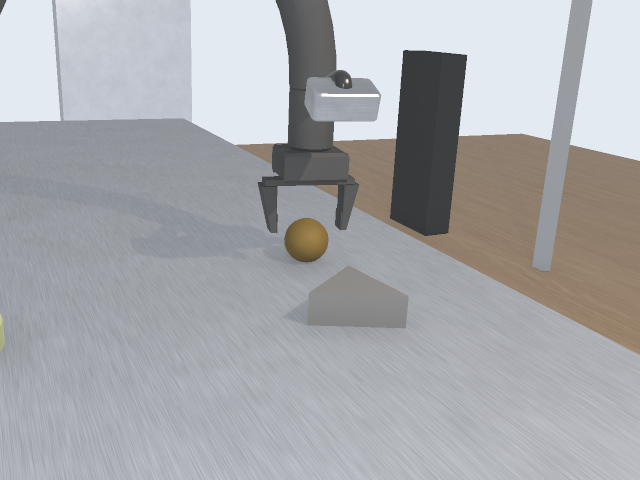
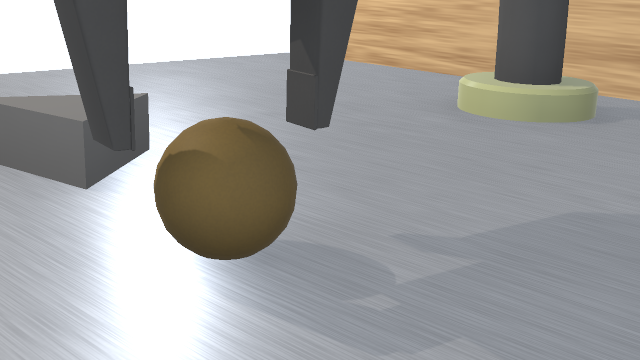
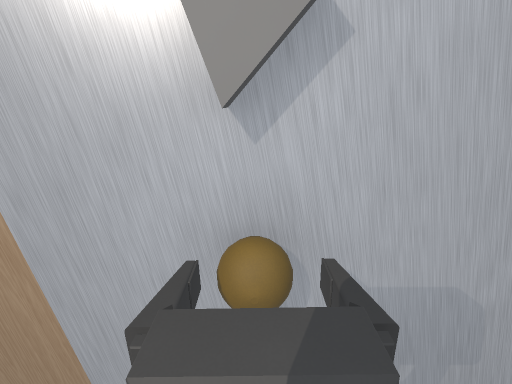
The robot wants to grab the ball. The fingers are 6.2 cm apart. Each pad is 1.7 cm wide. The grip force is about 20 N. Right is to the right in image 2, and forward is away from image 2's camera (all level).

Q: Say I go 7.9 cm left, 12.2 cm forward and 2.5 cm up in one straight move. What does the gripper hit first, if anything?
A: Nothing
